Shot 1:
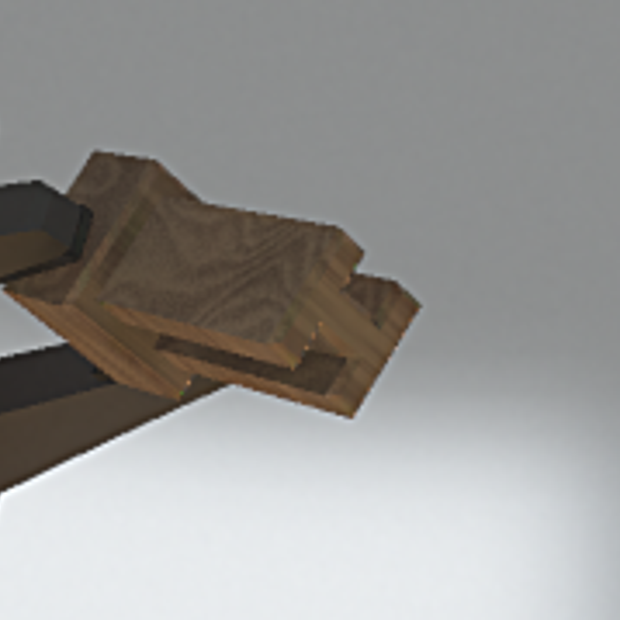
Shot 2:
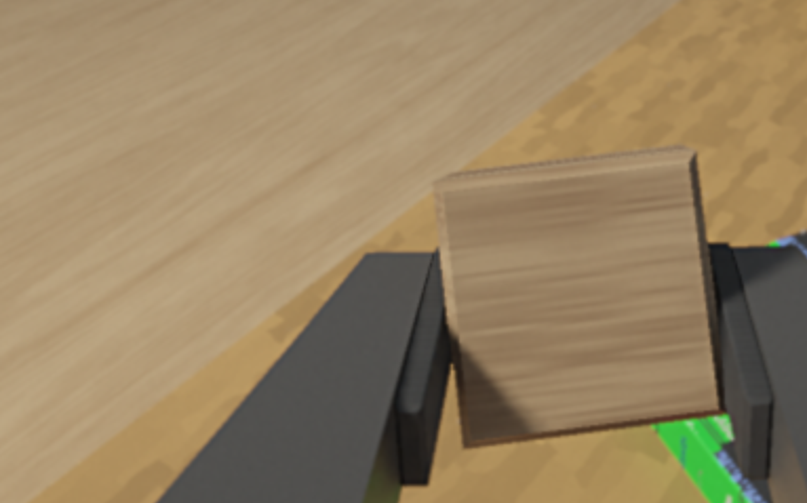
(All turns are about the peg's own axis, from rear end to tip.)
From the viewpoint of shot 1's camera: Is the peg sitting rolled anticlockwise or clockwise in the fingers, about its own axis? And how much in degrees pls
6° clockwise
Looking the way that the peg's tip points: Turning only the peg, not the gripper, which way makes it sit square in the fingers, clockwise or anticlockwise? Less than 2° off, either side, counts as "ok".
clockwise
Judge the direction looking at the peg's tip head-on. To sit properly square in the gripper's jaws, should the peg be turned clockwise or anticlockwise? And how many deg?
6° anticlockwise
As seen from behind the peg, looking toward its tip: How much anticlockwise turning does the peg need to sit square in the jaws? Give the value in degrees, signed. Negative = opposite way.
-6
